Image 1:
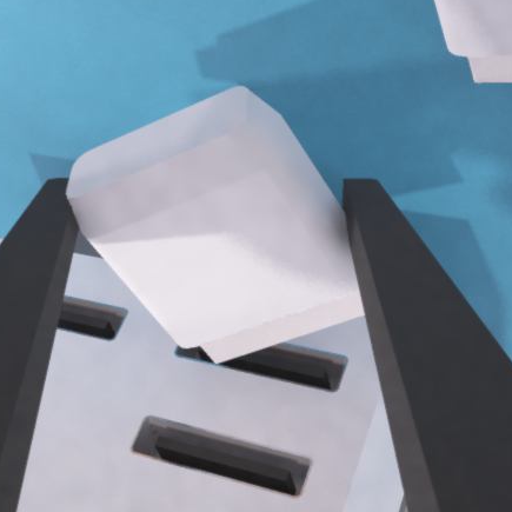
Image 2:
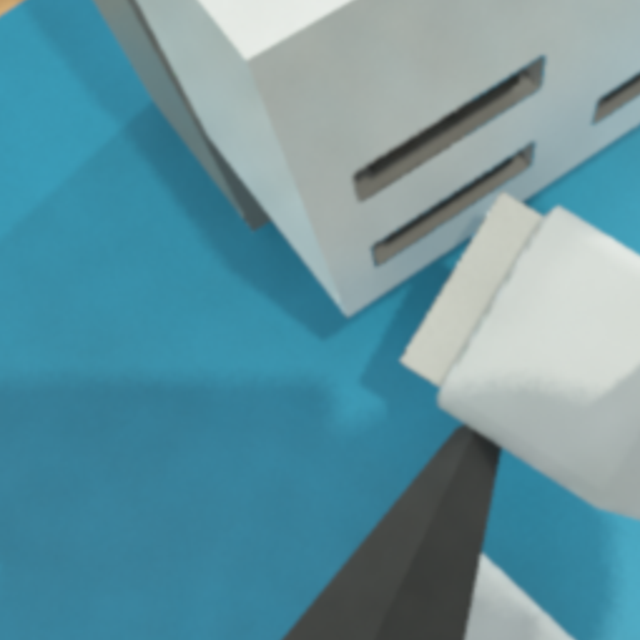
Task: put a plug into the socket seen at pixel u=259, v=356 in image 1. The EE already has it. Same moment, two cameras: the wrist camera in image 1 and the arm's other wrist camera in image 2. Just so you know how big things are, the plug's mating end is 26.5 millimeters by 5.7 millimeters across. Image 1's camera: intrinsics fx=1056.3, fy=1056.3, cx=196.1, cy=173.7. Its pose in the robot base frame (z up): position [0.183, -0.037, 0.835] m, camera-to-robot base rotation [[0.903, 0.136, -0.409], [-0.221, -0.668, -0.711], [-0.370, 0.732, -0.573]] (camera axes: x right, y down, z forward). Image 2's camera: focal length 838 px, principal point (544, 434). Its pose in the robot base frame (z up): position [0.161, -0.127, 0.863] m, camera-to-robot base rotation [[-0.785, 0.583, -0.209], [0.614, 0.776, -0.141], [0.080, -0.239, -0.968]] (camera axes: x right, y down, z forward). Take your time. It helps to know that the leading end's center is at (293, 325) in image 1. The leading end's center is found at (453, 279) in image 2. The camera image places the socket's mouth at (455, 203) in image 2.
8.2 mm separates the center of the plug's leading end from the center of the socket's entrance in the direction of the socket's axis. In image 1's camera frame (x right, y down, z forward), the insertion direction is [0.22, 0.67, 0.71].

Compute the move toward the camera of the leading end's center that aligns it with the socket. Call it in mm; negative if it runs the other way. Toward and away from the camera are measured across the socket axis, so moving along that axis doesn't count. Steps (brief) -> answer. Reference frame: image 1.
Image 1: leading end at (293, 325), socket at (259, 356)
Image 2: leading end at (453, 279), socket at (455, 203)
Let g be the gap along the axis, d the offset away from image 1's camera, and s the offset to the right in image 1
s ≈ 6.3 mm
In image 1 it looks 2.8 mm out along the axis: 0.56 g + 0.82 d - 0.03 s = 2.8
In image 2 it looks 7.4 mm out along the axis: 0.92 g + 0.39 d + 0.11 s = 7.4
Solving: g = 8.1 mm, d = -1.9 mm
So: -1.9
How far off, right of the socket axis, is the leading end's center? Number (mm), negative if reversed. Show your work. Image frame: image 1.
Leading end at (293, 325), socket at (259, 356)
Gap along the axis ≈ 8.2 mm
Pushed straight in, it lands at (301, 355)
Its miss has a component of 40.7 px right
Scale that way ≈ 6.43 px/mm
Offset = 40.7 / 6.43 = 6.3 mm
So: 6.3
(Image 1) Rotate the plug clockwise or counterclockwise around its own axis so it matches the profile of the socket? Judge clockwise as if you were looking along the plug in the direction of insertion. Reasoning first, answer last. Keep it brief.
Across its leading end, its midline runs from (216, 351) to (374, 298)
Matched to the socket, that would run from (222, 326) to (371, 324)
So it's rolled about 21° counterclockwise
So: Clockwise
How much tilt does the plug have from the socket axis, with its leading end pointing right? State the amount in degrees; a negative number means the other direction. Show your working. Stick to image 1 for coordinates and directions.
Leading end at (293, 325)
30 mm back along its center line: (190, 189)
If it were straight, that would be at (256, 193)
The difference has a component of 62.7 px left
At about 7.6 px/mm, that's 62.7 / 7.6 = 8.2 mm
Its tail end leans asin(8.2 / 30) = 16° that way, so its leading end points right
So: 16
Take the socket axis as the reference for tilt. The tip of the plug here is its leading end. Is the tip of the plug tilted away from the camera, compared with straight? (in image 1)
No
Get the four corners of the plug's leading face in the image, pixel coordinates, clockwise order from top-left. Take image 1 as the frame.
(217, 337), (373, 283), (376, 312), (215, 365)
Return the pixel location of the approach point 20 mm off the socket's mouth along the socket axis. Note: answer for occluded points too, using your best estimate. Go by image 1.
(234, 279)
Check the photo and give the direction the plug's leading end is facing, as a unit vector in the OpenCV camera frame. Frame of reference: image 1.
[0.51, 0.68, 0.52]
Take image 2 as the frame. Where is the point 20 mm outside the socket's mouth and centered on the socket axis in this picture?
(545, 314)
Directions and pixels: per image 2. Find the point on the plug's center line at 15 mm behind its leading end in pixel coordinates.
(546, 337)
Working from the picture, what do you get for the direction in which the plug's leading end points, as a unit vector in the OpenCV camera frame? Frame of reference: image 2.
[-0.84, -0.54, 0.05]
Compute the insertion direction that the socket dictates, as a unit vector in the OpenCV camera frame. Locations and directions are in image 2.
[-0.61, -0.78, 0.14]
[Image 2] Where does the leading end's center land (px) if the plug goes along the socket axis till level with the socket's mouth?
(418, 234)
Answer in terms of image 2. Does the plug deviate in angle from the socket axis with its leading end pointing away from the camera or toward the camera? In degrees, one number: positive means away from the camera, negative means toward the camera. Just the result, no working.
-6
